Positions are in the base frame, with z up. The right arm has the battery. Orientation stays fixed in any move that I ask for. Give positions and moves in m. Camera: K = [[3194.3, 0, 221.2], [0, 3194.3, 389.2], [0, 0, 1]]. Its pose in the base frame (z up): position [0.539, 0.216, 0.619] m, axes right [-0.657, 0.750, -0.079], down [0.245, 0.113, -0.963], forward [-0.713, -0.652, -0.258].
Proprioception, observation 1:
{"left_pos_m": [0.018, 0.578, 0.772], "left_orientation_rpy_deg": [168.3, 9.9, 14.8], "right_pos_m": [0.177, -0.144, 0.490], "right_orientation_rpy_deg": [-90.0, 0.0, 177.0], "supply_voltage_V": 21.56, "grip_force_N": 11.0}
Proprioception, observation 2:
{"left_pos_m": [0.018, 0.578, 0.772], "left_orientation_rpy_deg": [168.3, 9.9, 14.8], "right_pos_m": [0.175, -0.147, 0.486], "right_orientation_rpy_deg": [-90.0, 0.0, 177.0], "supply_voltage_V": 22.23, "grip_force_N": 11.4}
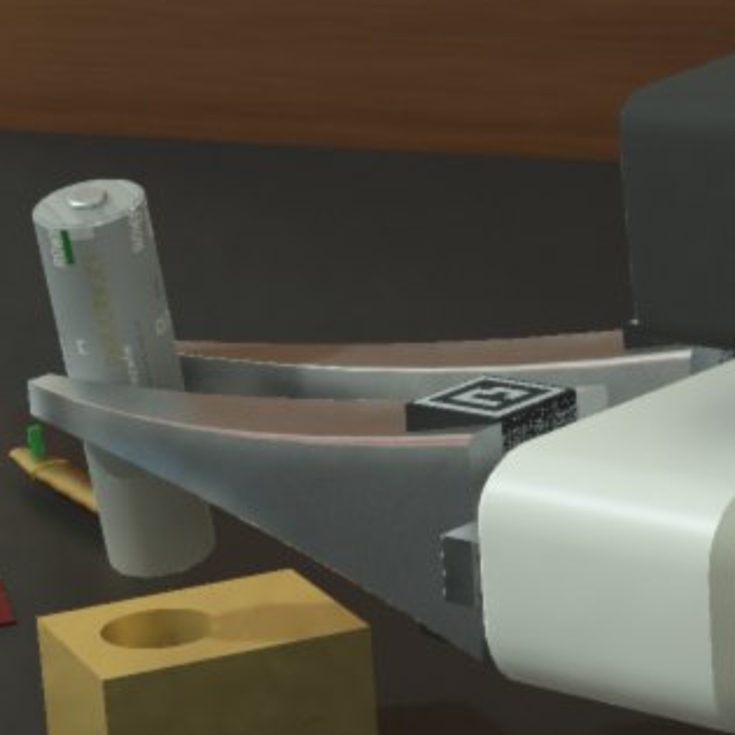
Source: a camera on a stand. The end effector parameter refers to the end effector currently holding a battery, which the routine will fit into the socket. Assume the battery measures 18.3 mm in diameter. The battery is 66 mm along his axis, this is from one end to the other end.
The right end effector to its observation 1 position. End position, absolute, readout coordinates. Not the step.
[0.177, -0.144, 0.490]
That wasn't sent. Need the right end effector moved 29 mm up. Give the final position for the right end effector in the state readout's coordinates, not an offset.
[0.175, -0.147, 0.515]
